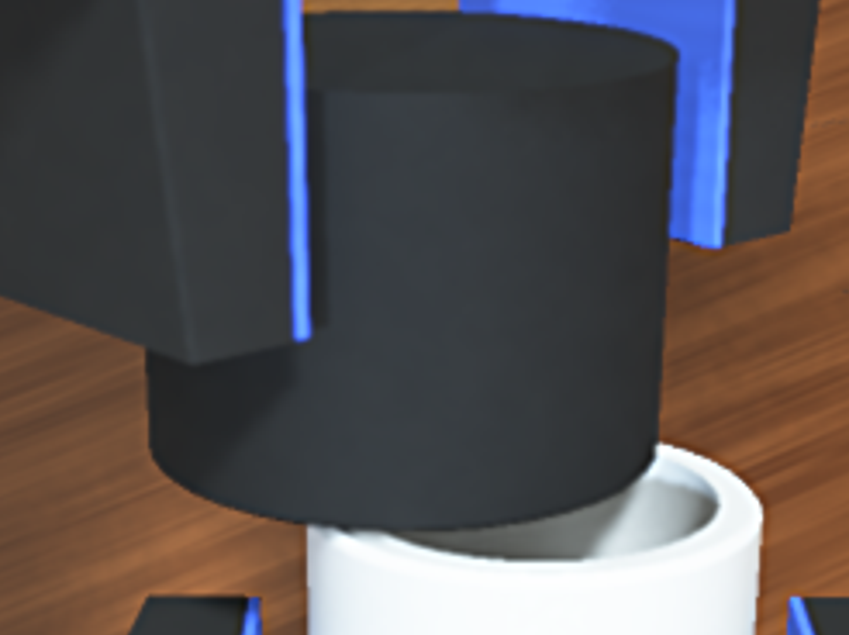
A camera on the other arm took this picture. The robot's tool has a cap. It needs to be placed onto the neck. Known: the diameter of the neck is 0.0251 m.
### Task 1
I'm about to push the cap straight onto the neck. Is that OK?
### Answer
Not yet. Move the cap 7.3 mm right and 7.0 mm to the near side. Then push it straight on.
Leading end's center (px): (404, 444)
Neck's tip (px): (533, 495)
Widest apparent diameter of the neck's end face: 436 px
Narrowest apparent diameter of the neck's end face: 147 px
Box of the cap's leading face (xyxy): [150, 371, 656, 534]
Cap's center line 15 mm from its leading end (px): (405, 186)
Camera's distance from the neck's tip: 12.0 cm
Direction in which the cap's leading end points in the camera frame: [-0.01, 0.91, 0.41]
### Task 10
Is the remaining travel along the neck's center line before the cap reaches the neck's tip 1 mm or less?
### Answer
Yes
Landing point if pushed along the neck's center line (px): (404, 453)
